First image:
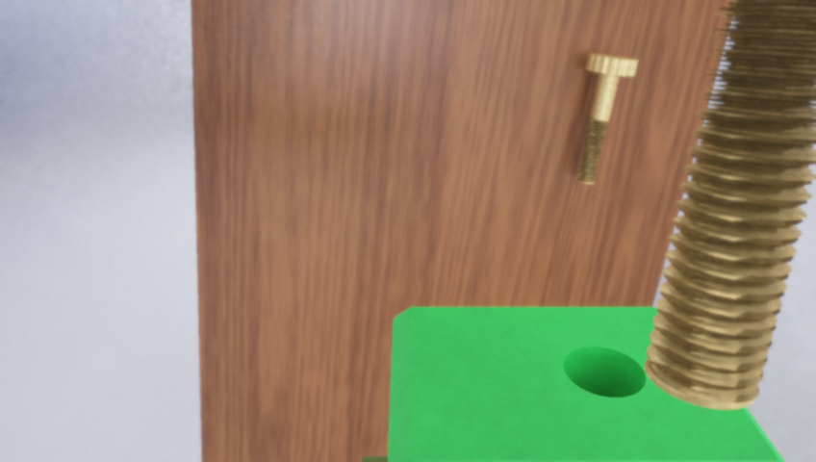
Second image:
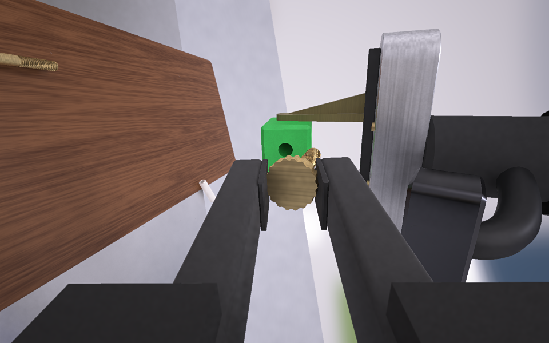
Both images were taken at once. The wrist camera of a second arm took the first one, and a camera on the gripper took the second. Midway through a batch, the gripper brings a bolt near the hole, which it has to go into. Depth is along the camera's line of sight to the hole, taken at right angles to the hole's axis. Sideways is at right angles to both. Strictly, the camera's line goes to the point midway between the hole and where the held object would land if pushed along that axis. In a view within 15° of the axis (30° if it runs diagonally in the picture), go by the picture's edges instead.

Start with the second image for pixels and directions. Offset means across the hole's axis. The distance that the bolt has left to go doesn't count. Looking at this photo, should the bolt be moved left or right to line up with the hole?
It should be moved left.

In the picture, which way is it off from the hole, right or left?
right

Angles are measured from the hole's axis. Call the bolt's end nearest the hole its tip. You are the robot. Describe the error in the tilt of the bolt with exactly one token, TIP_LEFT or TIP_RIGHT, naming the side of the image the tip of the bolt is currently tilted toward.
TIP_RIGHT

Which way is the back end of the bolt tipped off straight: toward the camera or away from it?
The back end is tipped toward the camera.

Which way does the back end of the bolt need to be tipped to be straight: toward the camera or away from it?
The back end needs to be tipped away from the camera.

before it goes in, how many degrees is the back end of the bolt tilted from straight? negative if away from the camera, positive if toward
+2°

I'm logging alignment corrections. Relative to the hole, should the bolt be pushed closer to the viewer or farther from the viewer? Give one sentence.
It should be pushed farther from the viewer.

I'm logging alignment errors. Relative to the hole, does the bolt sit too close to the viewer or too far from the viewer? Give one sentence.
It sits too close to the viewer.
